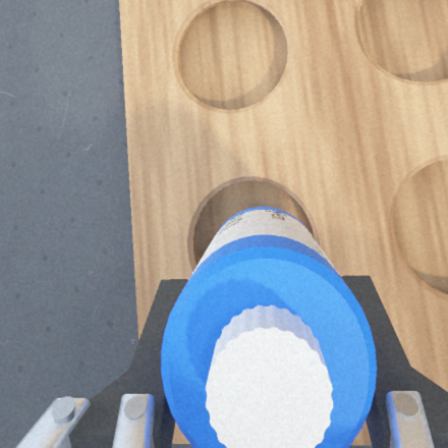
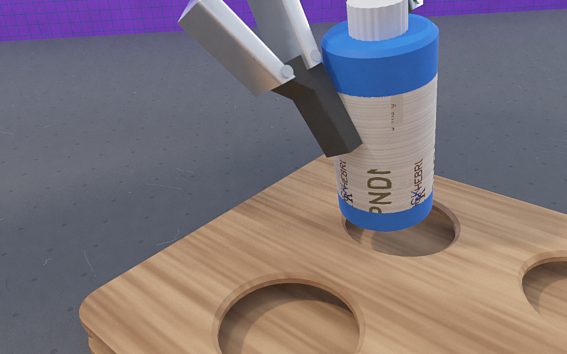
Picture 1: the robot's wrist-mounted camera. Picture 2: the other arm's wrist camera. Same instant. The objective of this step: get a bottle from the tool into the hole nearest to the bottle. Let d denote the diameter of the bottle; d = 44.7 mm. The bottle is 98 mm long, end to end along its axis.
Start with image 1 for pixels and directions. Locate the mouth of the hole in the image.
(251, 245)

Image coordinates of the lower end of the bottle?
(263, 263)

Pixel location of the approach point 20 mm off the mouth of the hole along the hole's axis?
(241, 255)

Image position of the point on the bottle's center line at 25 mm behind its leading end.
(264, 280)

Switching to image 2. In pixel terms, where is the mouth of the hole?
(399, 220)

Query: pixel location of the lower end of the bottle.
(384, 203)

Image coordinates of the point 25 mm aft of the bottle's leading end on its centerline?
(383, 161)

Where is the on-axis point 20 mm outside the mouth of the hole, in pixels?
(402, 186)

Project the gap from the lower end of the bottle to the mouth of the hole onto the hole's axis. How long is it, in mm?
11 mm

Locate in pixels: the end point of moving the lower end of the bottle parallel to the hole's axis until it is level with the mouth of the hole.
(383, 222)

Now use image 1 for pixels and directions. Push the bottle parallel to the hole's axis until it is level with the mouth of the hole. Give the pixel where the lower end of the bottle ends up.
(268, 257)

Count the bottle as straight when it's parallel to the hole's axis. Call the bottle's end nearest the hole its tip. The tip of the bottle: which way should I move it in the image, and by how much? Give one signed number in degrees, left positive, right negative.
-10°

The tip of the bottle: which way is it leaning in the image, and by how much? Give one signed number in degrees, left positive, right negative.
10°

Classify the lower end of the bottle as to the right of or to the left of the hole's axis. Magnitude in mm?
right, 7 mm

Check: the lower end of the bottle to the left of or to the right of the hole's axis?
right

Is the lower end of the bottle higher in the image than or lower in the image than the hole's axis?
lower

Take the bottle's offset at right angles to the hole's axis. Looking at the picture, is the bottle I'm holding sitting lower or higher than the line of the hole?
lower
